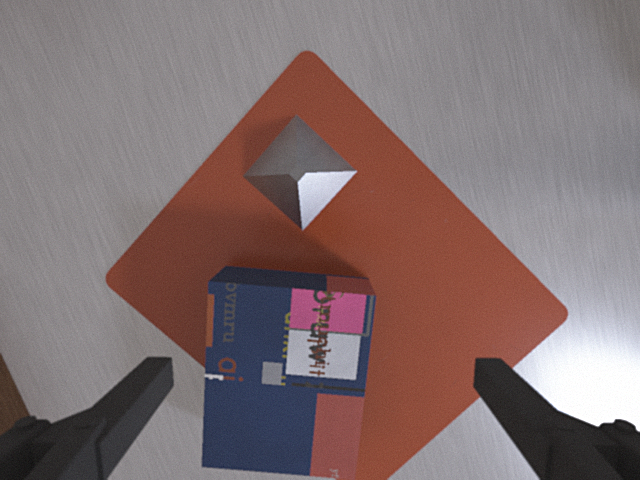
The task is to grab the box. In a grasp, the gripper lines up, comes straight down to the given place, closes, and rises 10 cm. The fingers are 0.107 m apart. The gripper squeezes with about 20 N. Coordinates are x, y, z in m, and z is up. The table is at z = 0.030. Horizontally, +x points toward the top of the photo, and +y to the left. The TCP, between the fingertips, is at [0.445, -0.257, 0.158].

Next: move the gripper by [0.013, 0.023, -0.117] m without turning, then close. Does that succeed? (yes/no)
no

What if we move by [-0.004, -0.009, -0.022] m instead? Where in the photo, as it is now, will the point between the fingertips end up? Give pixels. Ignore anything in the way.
[343, 353]

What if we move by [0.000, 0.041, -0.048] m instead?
[237, 320]

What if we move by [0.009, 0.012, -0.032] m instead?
[295, 315]

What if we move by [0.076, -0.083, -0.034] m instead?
[527, 158]
